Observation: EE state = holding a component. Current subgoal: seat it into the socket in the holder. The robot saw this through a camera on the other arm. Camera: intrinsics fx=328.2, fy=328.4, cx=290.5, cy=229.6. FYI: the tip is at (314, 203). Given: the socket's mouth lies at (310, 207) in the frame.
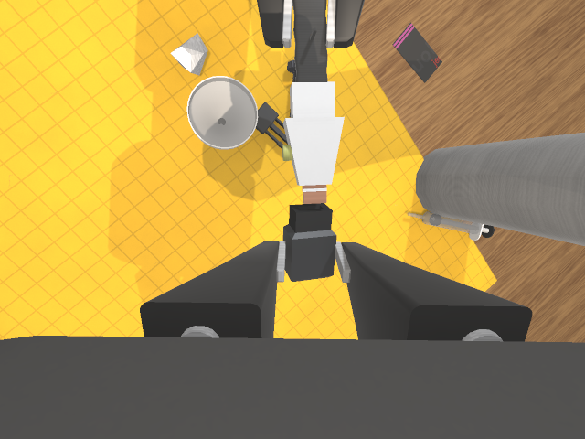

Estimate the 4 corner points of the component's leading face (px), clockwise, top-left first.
(302, 203), (324, 202), (326, 202), (303, 204)

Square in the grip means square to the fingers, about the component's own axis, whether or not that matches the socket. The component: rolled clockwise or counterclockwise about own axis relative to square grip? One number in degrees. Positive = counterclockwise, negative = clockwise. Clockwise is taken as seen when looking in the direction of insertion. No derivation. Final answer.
10

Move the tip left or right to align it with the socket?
left

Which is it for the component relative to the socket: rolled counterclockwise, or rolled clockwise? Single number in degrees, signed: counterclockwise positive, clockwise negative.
-10

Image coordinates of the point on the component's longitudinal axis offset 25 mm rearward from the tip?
(312, 117)

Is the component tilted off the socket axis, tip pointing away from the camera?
no

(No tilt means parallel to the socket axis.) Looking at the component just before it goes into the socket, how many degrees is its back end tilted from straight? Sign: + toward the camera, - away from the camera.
-12°

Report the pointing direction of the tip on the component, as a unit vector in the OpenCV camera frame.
[0.04, 0.98, 0.18]

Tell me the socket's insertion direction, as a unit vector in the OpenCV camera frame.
[-0.03, 0.92, 0.39]

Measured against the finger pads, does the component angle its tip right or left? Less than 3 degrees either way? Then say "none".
right

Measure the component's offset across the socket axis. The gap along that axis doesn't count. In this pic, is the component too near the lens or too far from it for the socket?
Too near

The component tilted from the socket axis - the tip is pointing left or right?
right

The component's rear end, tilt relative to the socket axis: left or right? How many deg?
5 degrees left

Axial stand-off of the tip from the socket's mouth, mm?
3 mm

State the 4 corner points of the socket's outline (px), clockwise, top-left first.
(297, 206), (319, 205), (323, 208), (300, 210)

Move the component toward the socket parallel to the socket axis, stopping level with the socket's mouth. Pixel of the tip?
(314, 211)
